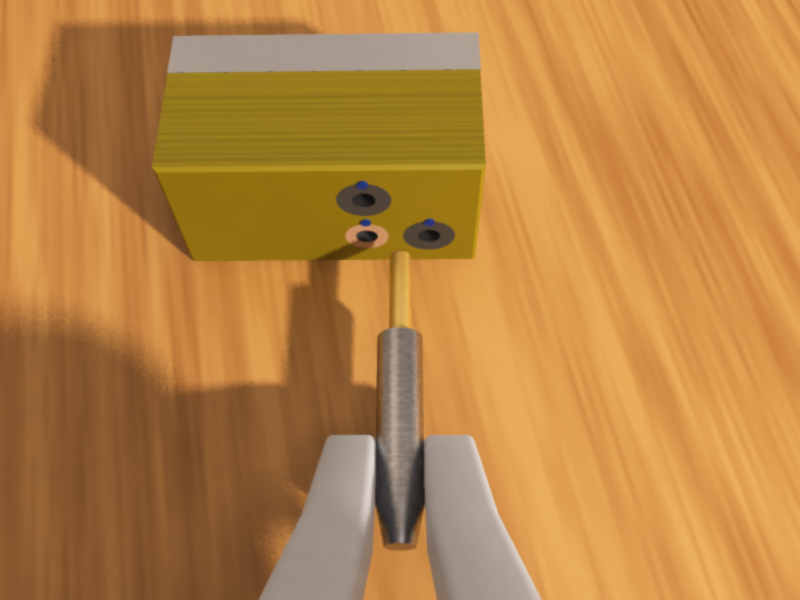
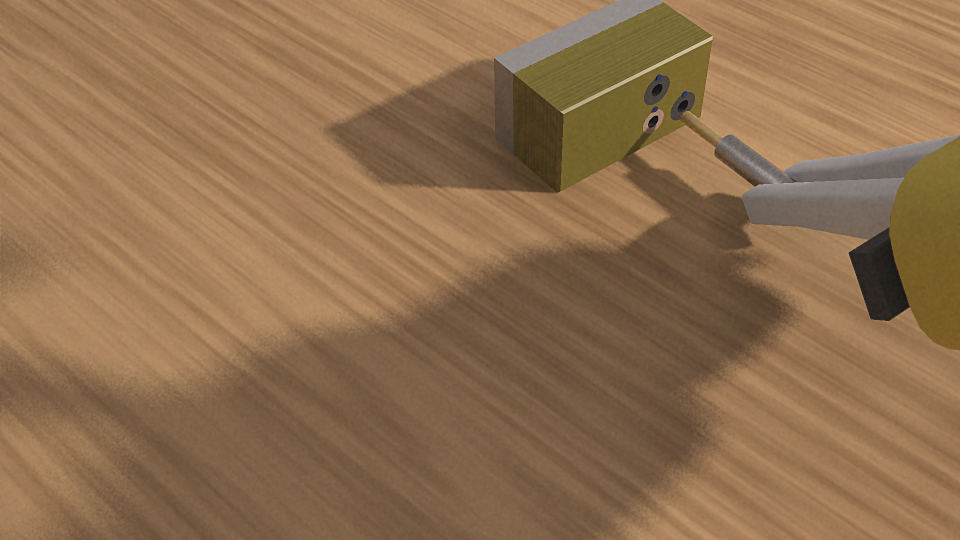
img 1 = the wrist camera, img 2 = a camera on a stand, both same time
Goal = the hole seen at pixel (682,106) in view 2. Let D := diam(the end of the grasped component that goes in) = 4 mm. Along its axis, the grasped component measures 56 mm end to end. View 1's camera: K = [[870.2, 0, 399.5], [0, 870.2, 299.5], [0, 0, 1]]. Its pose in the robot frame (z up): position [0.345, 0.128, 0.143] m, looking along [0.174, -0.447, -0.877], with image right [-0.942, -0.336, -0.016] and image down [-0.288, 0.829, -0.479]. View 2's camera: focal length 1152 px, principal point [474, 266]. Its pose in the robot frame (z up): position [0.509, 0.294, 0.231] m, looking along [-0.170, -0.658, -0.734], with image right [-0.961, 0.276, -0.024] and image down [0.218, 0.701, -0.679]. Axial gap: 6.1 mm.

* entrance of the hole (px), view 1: [429, 235]
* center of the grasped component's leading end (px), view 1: [399, 253]
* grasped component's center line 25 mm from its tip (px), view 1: [399, 372]
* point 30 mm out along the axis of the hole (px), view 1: [431, 374]
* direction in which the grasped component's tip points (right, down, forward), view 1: [0.00, -0.88, 0.48]
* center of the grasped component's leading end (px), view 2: [683, 115]
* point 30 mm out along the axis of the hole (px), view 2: [750, 156]
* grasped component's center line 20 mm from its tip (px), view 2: [729, 149]
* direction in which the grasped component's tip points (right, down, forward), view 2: [-0.58, -0.59, 0.56]
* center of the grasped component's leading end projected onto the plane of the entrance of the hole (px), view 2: [670, 105]
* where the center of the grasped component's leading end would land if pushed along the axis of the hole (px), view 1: [399, 227]
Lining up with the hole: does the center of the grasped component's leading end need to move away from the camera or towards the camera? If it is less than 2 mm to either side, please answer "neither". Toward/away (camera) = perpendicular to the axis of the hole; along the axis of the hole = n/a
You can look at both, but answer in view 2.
away
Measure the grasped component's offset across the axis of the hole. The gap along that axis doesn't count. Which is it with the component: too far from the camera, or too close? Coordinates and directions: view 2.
Too close to the camera, 6.2 mm.
